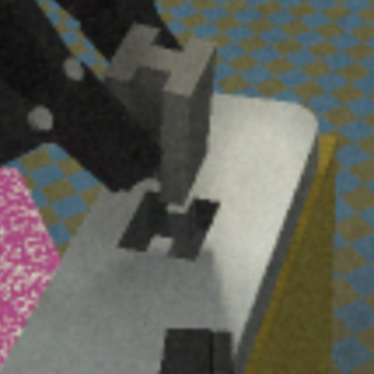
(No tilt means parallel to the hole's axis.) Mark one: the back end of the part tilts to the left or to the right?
right

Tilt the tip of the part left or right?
Right

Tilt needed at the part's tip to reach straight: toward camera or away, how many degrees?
Toward, 4°
